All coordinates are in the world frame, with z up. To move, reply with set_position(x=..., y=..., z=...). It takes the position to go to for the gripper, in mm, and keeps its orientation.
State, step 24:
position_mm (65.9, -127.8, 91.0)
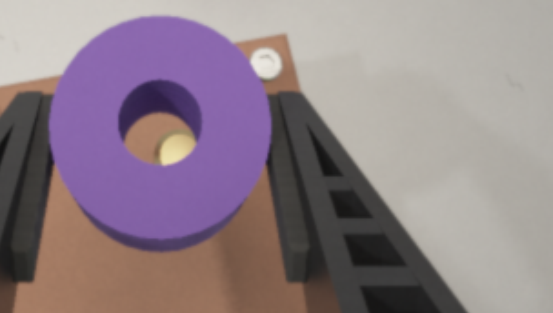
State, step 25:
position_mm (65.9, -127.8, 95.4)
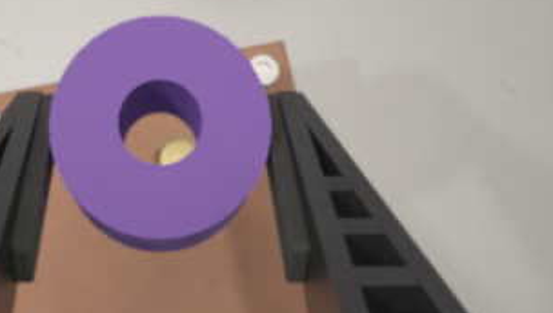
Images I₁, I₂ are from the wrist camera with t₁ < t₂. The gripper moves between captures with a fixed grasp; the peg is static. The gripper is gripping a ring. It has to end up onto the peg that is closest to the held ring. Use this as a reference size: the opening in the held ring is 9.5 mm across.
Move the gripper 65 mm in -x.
set_position(x=0.9, y=-127.8, z=95.4)

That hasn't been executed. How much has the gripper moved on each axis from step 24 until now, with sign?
(0.0, 0.0, 4.4)
